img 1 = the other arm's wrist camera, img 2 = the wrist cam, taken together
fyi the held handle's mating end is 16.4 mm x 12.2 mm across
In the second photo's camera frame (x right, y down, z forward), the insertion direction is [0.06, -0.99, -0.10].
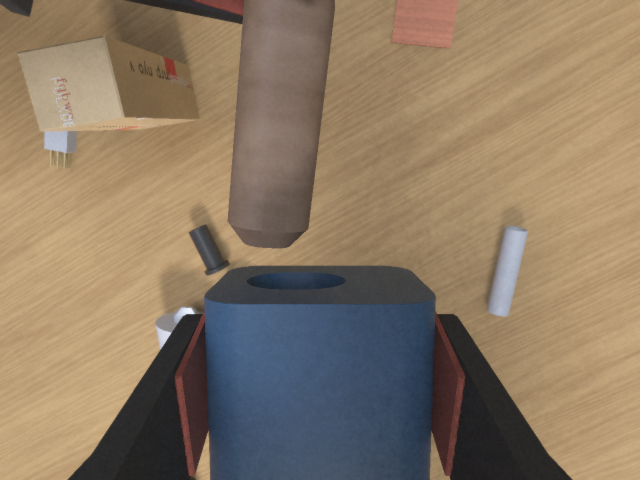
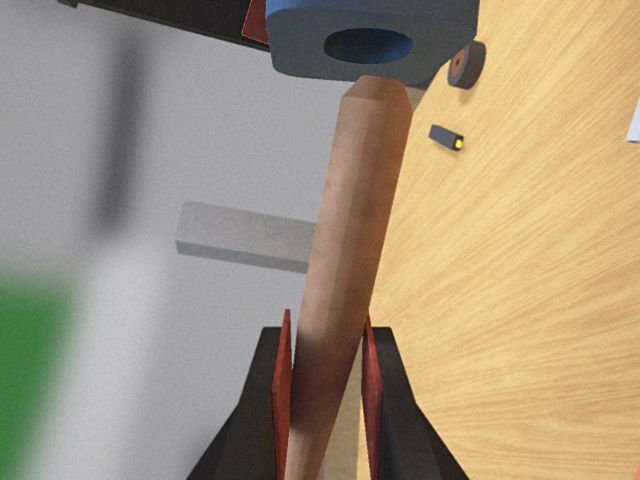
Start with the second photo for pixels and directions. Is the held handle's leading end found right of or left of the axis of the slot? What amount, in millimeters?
right, 3 mm
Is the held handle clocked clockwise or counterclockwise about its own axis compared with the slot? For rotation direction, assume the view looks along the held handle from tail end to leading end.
counterclockwise
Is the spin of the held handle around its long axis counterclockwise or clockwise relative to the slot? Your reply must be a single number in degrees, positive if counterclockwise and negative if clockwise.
15.5
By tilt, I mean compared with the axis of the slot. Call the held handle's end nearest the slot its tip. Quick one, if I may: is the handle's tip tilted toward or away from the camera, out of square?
Toward
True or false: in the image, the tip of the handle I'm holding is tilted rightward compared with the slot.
True
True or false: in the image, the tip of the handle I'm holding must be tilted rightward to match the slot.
False
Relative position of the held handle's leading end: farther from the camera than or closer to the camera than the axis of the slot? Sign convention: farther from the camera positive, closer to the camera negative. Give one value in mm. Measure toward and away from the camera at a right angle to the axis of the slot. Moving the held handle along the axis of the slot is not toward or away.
-6
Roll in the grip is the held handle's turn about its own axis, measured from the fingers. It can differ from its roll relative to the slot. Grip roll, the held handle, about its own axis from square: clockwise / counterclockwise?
counterclockwise
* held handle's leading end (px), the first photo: [266, 243]
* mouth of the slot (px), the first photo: [296, 280]
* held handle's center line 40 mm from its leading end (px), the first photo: [287, 33]
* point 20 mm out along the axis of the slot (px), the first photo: [295, 180]
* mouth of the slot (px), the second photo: [367, 48]
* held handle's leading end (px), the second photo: [383, 81]
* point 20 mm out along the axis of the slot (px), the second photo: [359, 159]
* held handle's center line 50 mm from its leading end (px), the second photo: [326, 349]
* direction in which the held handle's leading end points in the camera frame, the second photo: [0.19, -0.96, -0.21]
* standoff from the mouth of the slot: 7 mm
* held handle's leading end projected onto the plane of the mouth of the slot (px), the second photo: [386, 37]
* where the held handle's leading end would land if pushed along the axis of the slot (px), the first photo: [267, 277]
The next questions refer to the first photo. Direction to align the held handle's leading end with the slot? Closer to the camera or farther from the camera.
closer
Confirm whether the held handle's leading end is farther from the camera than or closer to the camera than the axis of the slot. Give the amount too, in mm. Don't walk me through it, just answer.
farther, 3 mm
